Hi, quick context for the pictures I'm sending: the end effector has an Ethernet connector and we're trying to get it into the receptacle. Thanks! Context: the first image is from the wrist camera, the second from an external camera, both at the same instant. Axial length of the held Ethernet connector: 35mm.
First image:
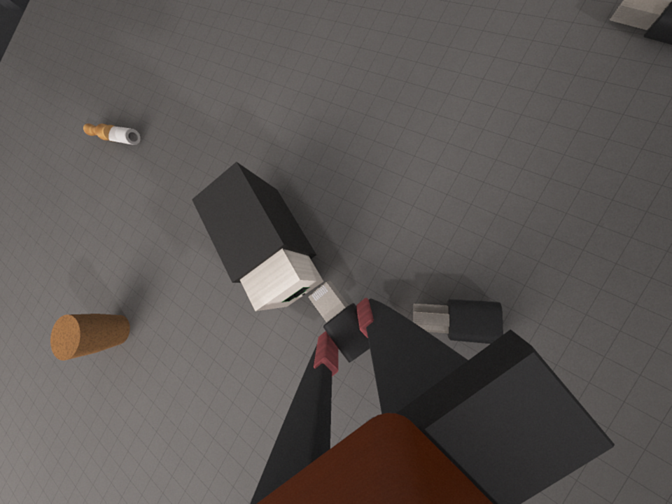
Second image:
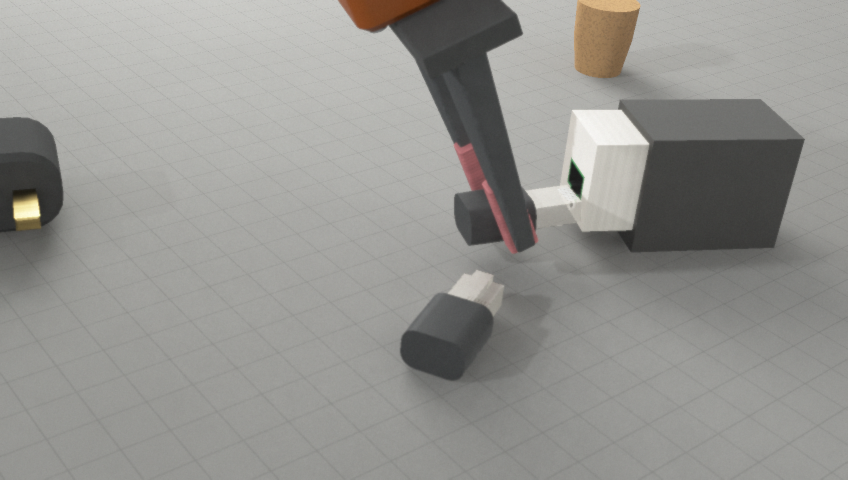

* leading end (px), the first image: (319, 288)
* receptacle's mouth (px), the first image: (296, 294)
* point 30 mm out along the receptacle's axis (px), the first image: (327, 351)
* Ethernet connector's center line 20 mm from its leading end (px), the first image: (344, 322)
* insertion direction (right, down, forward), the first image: [-0.51, -0.82, 0.26]
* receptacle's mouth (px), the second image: (575, 179)
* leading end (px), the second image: (574, 202)
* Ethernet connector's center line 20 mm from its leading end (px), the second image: (510, 212)
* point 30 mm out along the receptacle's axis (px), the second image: (480, 181)
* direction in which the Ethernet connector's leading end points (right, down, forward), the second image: [0.96, -0.15, 0.23]
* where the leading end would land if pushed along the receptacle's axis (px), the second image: (585, 202)
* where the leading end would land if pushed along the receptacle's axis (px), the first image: (315, 282)
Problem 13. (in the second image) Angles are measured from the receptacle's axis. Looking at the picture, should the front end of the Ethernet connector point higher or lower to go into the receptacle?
lower
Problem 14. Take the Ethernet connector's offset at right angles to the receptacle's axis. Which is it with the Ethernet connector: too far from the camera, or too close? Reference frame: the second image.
Too close to the camera, 9 mm.
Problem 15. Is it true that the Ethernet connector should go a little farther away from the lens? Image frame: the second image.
Yes
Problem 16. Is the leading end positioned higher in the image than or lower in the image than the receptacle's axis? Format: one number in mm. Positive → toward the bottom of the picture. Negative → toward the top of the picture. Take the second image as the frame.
7
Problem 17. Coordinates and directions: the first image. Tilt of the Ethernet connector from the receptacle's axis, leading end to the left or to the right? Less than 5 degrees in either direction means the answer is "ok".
left
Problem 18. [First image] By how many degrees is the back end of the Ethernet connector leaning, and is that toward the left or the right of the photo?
6°, toward the right.
